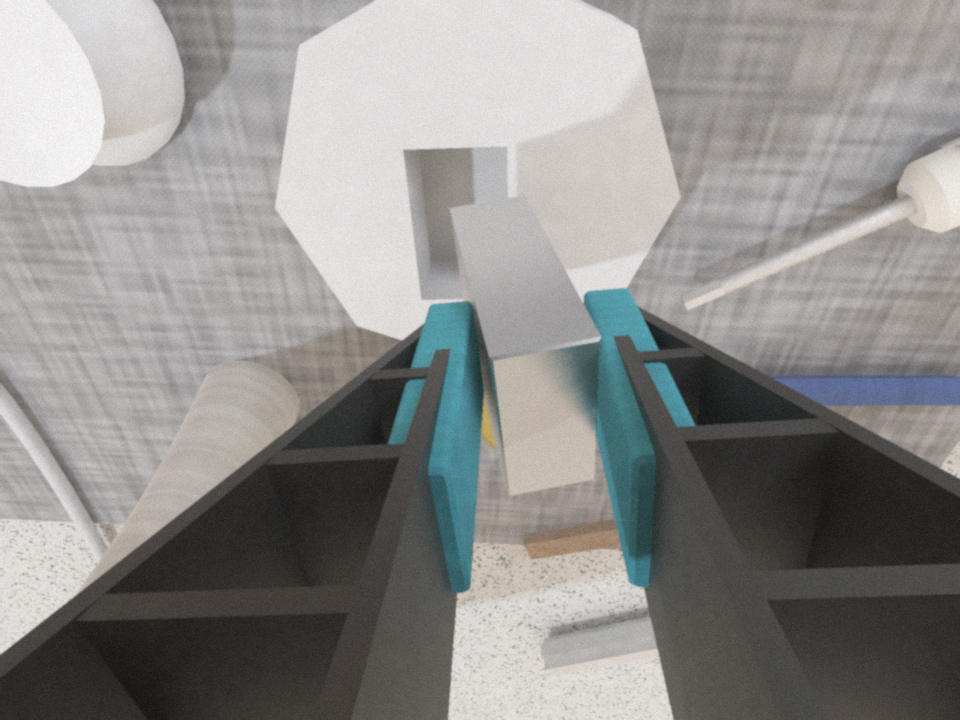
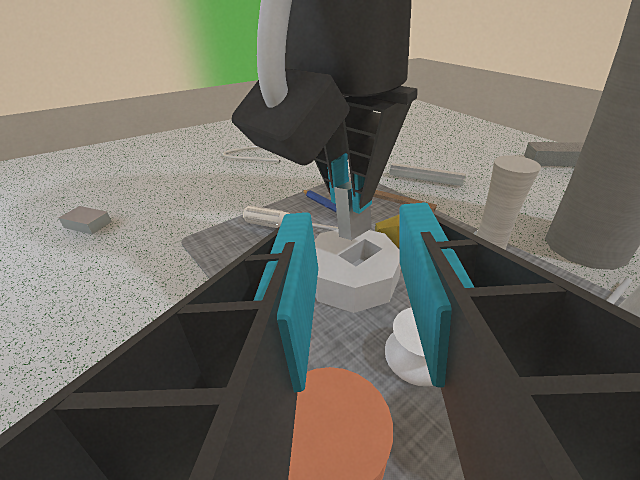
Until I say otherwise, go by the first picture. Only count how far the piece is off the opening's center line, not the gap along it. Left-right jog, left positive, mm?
7.5 mm

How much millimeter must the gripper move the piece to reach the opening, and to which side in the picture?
7.5 mm to the left

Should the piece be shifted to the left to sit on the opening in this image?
Yes

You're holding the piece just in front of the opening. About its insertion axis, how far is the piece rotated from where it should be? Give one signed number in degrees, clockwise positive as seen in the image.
-4°

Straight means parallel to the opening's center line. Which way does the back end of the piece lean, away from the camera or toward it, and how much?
Away from the camera, 2 degrees.

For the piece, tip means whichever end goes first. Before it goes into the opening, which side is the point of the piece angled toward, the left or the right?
It's angled toward the left.

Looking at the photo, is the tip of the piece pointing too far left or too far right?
It's pointing too far left.
